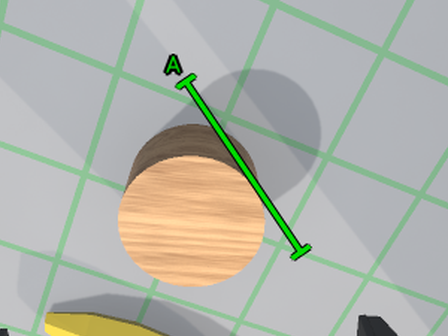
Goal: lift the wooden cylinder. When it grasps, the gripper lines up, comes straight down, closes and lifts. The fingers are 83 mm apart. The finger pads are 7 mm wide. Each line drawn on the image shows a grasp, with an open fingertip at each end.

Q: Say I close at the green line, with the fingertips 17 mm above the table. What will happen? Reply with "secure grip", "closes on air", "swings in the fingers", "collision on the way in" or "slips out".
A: slips out
